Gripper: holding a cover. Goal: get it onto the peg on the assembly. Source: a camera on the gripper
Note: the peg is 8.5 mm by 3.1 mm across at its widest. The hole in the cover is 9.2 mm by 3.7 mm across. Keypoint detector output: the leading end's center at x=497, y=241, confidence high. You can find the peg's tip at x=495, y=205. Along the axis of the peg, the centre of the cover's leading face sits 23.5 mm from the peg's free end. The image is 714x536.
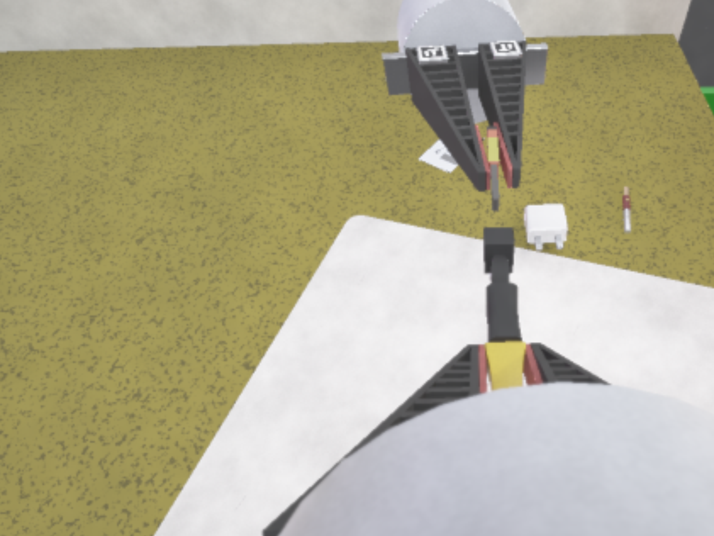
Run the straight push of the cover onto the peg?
Yes. It's lined up and straight, so push it straight on.

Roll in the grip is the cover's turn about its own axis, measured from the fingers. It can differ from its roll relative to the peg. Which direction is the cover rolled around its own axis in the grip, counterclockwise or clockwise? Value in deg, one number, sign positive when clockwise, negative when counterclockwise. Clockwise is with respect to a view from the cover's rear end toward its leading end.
0

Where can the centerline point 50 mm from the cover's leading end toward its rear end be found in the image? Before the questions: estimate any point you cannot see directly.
x=503, y=339

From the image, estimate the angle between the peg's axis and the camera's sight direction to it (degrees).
41°

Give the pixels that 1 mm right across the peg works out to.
2.2

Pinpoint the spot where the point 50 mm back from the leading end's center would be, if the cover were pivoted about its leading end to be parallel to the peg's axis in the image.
x=503, y=339

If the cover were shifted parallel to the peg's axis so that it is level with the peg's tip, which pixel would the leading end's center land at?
x=495, y=205

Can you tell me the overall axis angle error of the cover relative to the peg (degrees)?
0°
